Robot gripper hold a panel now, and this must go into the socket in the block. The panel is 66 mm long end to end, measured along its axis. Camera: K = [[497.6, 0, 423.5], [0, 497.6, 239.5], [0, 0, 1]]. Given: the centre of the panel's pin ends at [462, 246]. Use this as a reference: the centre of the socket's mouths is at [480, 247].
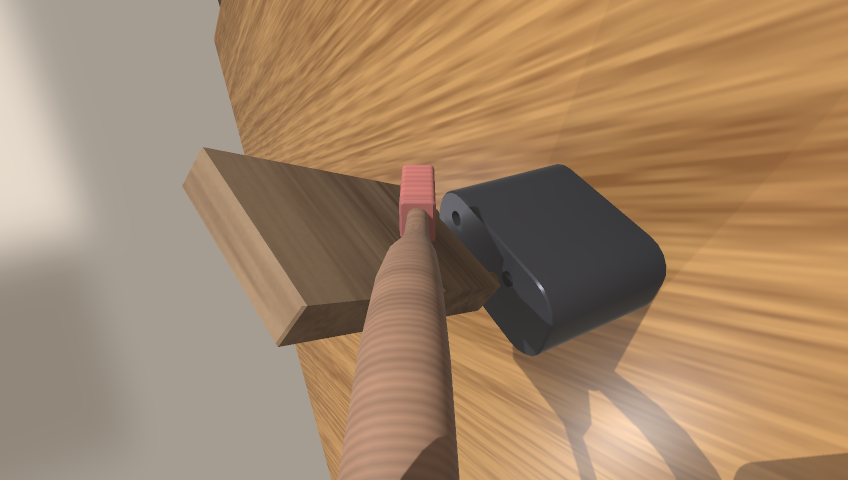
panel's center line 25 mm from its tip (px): [403, 244]
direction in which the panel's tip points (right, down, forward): [0.57, 0.03, 0.82]
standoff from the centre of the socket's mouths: 4.2 mm
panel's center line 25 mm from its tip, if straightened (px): [372, 274]

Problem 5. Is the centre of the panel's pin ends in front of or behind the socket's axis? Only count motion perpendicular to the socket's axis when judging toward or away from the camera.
behind

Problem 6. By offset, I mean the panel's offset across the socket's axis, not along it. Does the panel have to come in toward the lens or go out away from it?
in

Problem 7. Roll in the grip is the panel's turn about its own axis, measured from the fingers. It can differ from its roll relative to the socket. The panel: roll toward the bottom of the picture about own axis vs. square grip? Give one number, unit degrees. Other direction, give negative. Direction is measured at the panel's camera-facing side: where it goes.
24

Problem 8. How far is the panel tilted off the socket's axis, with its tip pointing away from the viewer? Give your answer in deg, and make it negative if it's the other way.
32

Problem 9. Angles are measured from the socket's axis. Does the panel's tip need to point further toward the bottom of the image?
No

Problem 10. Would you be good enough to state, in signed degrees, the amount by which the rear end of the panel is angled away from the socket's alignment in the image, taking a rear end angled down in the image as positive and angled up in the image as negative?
-9°

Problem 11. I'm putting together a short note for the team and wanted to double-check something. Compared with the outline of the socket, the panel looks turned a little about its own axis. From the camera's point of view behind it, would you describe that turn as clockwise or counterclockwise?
Clockwise
